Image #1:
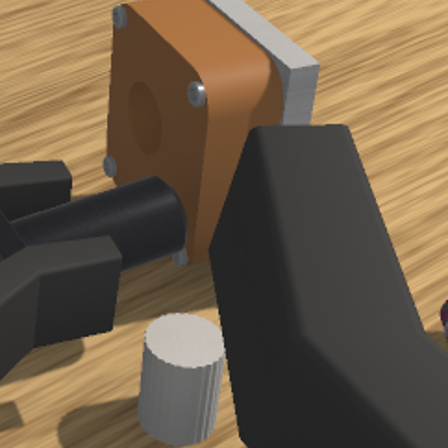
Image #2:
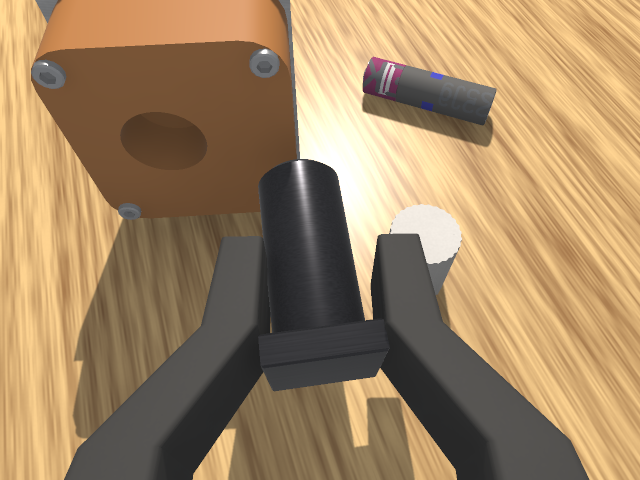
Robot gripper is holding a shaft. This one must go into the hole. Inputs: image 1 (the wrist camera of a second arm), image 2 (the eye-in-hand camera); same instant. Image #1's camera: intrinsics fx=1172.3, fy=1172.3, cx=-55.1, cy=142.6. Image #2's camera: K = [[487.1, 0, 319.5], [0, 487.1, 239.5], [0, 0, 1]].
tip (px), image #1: (170, 212)
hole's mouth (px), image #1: (144, 118)
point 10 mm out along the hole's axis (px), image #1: (112, 124)
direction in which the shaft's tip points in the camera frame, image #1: [0.93, -0.28, 0.26]
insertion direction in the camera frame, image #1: [0.95, -0.18, 0.24]
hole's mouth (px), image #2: (164, 143)
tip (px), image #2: (297, 178)
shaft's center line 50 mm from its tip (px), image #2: (324, 365)
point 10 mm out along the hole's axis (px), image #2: (160, 172)
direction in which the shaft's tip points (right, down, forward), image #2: [-0.14, -0.88, 0.45]
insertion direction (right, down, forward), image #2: [-0.07, -0.85, 0.53]
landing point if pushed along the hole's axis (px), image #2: (296, 155)
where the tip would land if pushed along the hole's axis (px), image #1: (198, 206)

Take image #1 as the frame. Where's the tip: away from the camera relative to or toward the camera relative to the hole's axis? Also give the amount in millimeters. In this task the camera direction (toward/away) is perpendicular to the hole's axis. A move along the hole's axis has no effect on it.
toward, 22.6 mm

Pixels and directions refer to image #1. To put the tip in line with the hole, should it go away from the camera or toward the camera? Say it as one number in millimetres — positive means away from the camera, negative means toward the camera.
22.6

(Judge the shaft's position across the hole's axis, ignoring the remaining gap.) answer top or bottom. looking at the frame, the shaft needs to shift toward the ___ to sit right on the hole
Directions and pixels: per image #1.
top

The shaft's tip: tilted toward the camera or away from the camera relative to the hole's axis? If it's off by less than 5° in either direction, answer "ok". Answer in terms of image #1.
ok

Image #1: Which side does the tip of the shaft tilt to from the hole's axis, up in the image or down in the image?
up

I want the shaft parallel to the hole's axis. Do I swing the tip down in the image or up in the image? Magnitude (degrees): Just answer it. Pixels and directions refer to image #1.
down, 6°

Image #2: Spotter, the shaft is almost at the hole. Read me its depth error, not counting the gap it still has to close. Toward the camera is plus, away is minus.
-1.4 mm

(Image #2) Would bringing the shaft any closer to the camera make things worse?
No
